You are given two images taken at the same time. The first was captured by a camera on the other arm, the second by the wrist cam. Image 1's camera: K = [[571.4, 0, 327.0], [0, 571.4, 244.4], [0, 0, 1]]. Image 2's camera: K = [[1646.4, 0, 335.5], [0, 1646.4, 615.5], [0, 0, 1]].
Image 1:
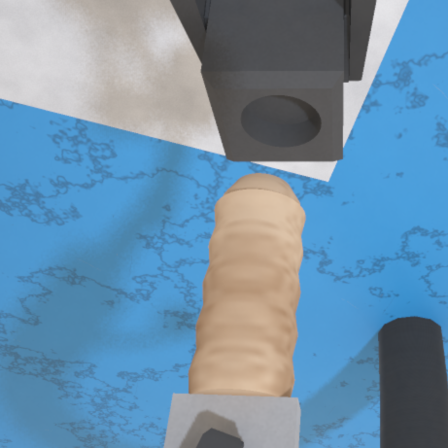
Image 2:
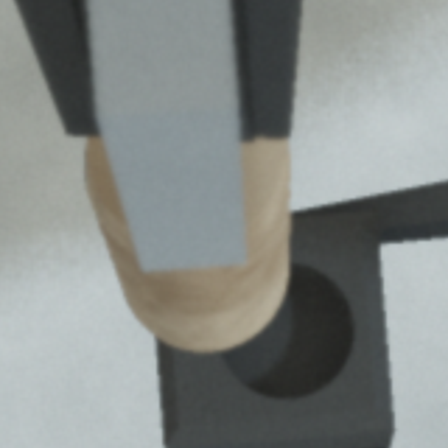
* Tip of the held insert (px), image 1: x=263, y=190
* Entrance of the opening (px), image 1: x=281, y=122
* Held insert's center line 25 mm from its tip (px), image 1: x=251, y=290
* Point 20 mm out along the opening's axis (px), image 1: x=276, y=199
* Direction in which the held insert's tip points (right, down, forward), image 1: [0.04, -0.87, 0.49]
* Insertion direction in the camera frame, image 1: [0.01, -0.89, 0.45]
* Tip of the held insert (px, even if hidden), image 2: x=205, y=282
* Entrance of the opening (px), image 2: x=285, y=330
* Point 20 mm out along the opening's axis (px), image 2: x=280, y=296
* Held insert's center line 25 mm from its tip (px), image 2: x=196, y=222
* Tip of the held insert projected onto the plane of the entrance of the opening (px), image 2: x=212, y=303
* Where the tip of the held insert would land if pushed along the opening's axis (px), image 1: x=266, y=147
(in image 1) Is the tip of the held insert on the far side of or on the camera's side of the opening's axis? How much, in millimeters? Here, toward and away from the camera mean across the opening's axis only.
10 mm to the far side
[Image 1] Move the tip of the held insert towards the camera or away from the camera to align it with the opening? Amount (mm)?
10 mm towards
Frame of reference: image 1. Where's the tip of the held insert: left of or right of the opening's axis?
Left
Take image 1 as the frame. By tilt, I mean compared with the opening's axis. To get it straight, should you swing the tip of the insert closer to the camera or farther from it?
closer
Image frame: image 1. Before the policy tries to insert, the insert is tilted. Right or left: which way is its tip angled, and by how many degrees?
Right, 2 degrees
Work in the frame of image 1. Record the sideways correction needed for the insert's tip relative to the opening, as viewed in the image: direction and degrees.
Left, 2°
